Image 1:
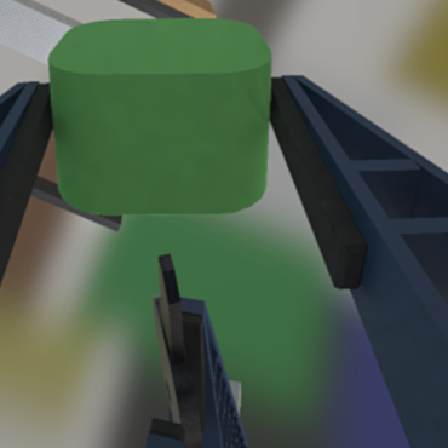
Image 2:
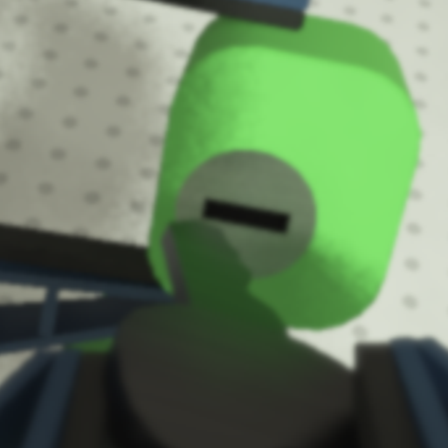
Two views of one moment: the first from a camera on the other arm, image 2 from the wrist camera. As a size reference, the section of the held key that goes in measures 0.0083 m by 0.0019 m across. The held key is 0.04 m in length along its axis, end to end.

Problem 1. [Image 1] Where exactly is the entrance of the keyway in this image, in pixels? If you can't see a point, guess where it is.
[145, 173]
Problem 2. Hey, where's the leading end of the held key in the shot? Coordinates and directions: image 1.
[166, 262]
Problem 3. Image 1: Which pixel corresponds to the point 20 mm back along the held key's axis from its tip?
[172, 341]
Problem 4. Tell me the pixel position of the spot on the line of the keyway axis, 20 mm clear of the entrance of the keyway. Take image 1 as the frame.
[148, 287]
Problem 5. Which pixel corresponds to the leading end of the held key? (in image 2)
[204, 232]
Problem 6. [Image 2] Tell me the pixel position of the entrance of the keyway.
[246, 215]
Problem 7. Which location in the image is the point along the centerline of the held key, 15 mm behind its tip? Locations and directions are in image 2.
[232, 316]
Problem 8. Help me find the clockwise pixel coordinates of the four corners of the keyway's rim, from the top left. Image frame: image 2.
[204, 197], [291, 213], [286, 234], [200, 218]
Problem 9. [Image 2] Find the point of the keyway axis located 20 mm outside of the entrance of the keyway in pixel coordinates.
[234, 313]
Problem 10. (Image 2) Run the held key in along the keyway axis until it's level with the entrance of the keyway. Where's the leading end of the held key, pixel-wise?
[214, 182]
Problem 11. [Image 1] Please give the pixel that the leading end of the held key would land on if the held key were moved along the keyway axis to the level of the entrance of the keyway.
[164, 189]
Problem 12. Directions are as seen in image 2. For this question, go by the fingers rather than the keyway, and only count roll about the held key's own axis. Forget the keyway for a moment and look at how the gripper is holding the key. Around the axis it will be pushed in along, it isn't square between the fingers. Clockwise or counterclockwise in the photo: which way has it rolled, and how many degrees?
clockwise, 26.5 degrees
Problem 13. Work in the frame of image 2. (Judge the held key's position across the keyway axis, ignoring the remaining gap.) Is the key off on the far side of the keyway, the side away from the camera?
No
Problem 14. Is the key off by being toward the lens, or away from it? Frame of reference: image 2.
Toward the lens, 3 mm.
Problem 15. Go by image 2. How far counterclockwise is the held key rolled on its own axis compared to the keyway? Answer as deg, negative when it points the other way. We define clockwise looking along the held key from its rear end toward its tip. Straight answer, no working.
-14.4
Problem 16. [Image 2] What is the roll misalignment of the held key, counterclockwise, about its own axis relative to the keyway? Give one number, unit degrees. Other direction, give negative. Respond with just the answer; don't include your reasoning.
-14.4
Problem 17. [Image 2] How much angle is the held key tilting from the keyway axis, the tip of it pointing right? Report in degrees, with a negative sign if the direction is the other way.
-13.2
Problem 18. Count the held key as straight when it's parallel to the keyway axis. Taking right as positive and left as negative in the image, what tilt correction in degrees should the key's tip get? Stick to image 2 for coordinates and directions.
13.2°
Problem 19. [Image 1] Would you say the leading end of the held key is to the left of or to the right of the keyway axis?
right
